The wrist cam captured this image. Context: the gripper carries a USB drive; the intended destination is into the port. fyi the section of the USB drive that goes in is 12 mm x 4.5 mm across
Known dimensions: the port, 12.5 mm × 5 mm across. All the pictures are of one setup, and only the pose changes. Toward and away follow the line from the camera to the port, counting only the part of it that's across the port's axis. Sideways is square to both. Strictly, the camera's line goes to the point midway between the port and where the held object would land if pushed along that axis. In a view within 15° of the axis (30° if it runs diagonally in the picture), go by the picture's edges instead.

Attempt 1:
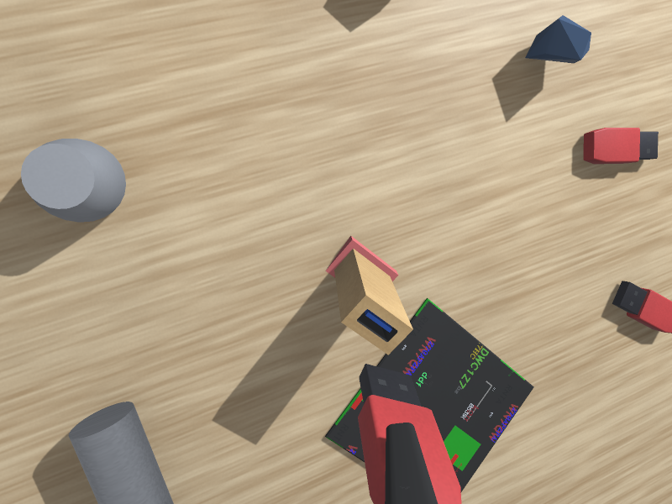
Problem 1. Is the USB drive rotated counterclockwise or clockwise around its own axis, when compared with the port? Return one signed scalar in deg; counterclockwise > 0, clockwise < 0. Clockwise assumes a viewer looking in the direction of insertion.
20
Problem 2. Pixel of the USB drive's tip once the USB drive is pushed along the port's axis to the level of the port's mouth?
(371, 324)
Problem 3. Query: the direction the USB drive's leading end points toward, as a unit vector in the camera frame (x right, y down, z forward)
[-0.07, -0.39, 0.92]
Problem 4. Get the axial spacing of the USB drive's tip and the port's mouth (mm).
24 mm

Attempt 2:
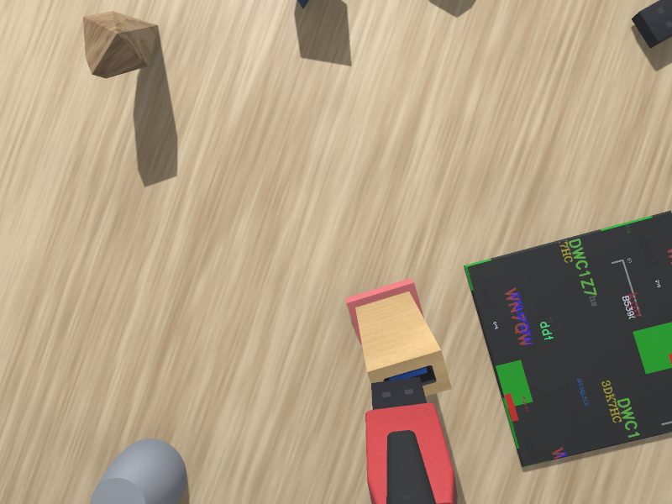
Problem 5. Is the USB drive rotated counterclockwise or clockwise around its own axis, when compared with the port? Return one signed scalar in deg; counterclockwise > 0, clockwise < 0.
-7
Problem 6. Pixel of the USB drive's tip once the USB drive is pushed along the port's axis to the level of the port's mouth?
(395, 384)
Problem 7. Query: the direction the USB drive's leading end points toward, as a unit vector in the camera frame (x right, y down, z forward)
[0.05, -0.27, 0.96]
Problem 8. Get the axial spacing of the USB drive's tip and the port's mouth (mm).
1 mm

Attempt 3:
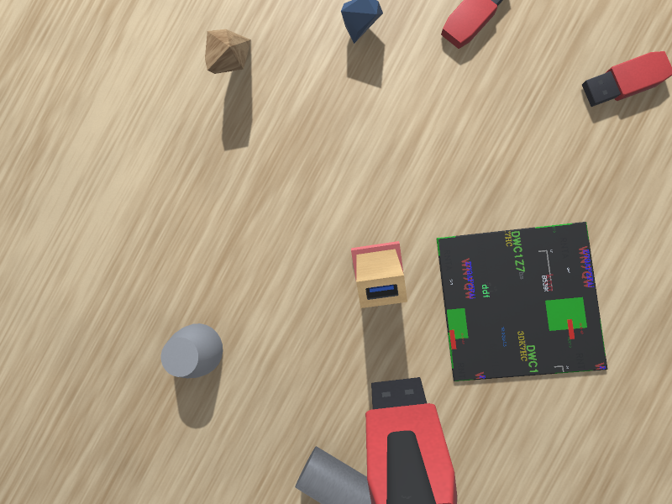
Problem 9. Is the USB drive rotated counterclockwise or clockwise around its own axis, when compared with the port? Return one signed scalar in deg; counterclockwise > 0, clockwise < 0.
0
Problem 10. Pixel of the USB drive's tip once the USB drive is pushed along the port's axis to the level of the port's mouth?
(382, 292)
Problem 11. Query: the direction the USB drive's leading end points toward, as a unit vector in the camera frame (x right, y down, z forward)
[0.05, -0.27, 0.96]
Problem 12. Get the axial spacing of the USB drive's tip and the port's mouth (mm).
65 mm

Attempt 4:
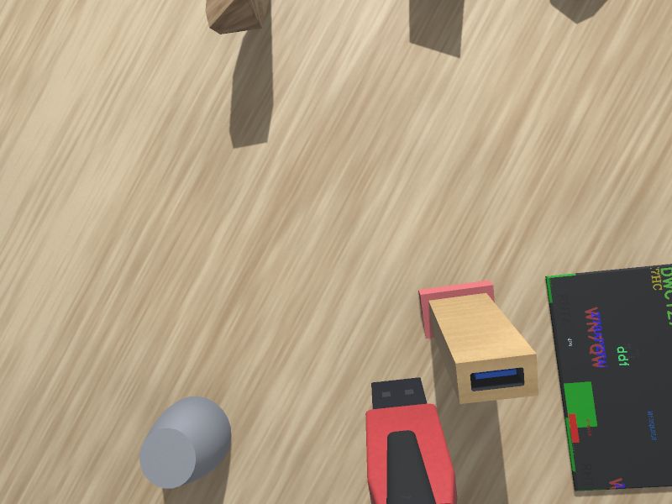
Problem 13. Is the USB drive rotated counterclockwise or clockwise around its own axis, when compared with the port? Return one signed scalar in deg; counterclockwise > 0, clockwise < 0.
0
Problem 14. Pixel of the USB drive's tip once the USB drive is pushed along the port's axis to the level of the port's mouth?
(396, 387)
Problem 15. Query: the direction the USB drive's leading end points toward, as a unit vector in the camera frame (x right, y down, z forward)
[0.05, -0.27, 0.96]
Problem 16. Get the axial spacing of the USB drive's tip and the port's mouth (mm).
0 mm

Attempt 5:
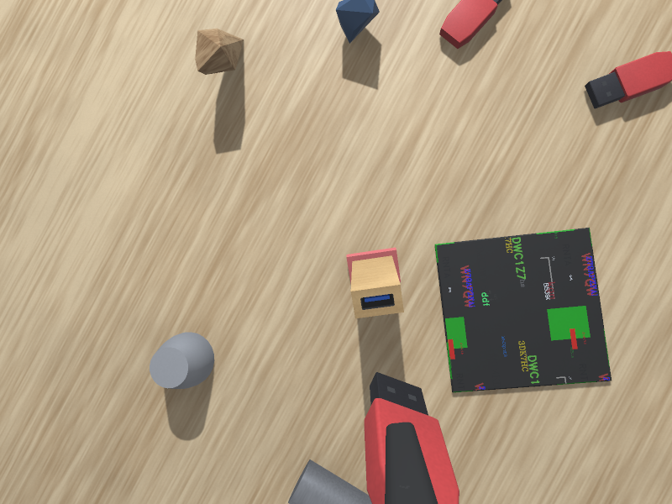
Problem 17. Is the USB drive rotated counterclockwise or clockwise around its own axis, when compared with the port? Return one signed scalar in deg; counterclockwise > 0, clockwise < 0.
-31
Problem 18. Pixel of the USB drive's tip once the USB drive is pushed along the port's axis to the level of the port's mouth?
(382, 298)
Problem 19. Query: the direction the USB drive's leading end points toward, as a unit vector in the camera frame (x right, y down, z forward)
[0.04, -0.28, 0.96]
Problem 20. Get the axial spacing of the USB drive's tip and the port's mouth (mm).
58 mm
